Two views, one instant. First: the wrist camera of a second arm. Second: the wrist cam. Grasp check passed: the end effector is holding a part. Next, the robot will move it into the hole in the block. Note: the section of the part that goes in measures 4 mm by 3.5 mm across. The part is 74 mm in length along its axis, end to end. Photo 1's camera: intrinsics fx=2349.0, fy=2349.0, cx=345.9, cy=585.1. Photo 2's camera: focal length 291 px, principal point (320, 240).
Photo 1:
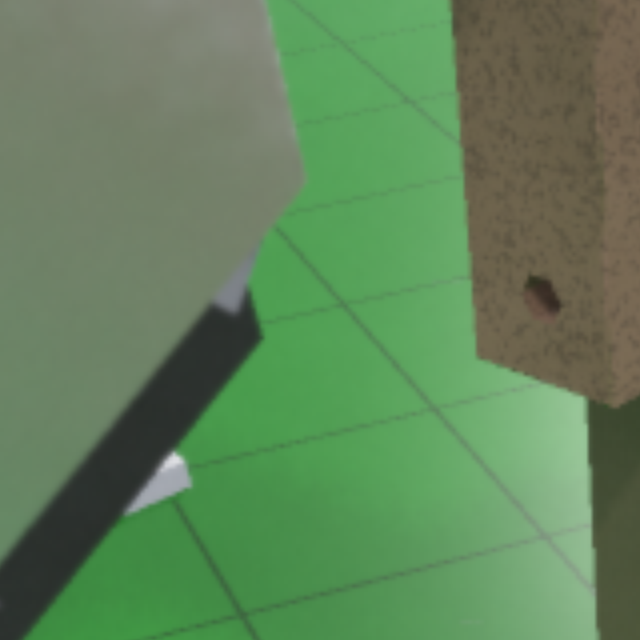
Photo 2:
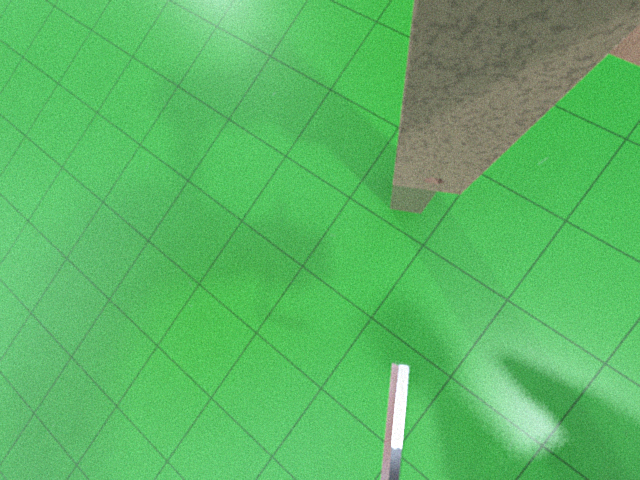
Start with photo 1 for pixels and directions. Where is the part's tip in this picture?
(175, 472)
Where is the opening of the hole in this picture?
(541, 299)
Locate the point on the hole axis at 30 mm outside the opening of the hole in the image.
(280, 429)
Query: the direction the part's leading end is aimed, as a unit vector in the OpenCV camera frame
[0.68, -0.35, 0.64]
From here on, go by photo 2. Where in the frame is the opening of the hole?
(433, 180)
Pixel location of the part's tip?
(401, 363)
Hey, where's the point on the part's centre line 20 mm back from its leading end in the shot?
(391, 465)
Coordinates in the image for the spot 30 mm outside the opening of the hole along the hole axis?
(409, 312)
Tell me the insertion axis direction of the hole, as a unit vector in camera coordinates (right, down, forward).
[0.20, -0.98, 0.05]
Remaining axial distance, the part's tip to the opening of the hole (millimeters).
40.8 mm
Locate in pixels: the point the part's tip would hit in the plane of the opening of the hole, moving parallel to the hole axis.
(435, 179)
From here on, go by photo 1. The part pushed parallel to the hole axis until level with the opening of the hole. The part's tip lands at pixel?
(543, 290)
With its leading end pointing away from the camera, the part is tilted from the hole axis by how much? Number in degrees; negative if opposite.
6.9
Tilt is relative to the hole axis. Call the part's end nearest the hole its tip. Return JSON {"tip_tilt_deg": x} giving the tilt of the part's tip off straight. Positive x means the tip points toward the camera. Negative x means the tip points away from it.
{"tip_tilt_deg": -6.9}
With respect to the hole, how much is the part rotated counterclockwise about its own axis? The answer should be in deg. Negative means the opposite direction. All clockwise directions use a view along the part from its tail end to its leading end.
-14.2
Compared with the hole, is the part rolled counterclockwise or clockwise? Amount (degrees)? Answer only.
Clockwise, 14.2 deg
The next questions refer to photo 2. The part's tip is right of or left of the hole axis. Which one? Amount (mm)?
Right, 0.4 mm
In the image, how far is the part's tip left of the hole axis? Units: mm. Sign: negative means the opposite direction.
-0.4
